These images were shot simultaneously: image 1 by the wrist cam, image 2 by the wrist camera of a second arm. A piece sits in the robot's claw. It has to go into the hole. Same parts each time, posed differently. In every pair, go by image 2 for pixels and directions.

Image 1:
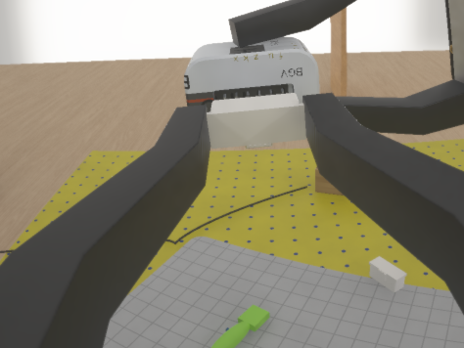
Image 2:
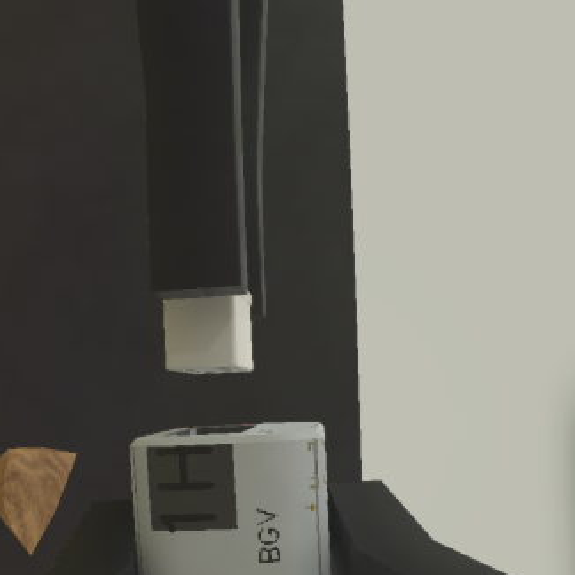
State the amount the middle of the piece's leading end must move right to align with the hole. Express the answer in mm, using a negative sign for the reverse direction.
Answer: 0.0

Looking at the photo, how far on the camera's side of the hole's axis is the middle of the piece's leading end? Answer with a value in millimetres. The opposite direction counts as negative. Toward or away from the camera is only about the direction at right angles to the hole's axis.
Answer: 0.0
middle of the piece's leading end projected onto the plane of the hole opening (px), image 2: (216, 430)
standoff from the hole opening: 9.9 mm

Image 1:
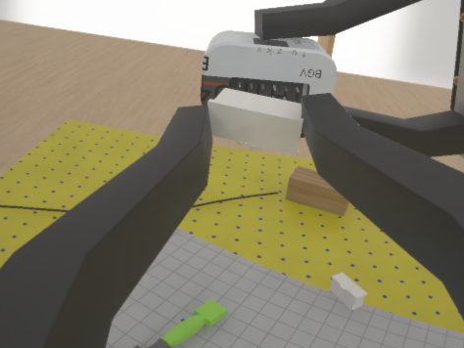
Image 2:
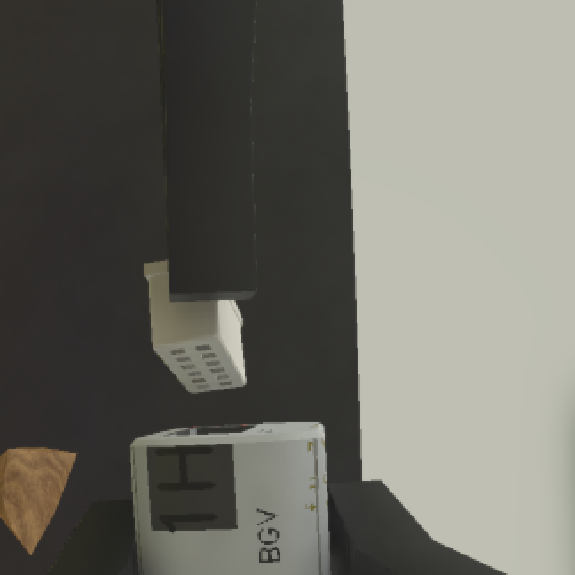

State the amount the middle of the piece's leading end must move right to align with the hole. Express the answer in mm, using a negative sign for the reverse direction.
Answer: 1.7

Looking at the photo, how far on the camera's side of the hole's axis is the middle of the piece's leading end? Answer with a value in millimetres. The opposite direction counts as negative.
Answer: -2.9
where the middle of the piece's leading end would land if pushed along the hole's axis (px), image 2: (206, 430)
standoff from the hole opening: 10.4 mm

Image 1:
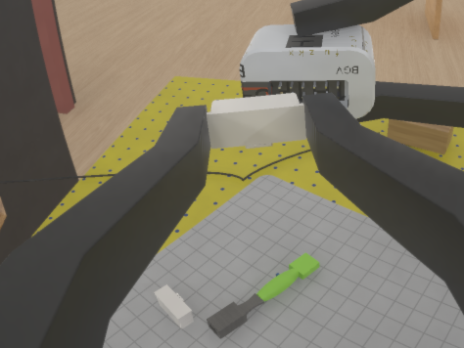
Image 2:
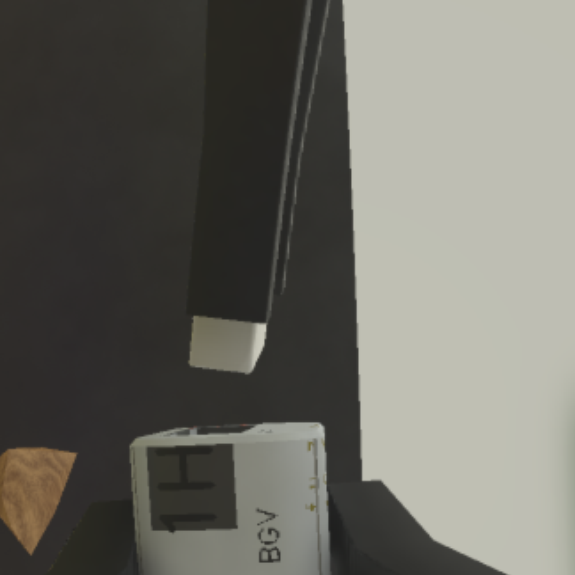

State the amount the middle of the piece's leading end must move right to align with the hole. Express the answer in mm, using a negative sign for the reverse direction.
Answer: -2.9

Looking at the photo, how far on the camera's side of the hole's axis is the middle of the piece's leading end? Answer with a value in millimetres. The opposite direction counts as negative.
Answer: -16.4
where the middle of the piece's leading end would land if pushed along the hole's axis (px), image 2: (232, 426)
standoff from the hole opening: 13.3 mm
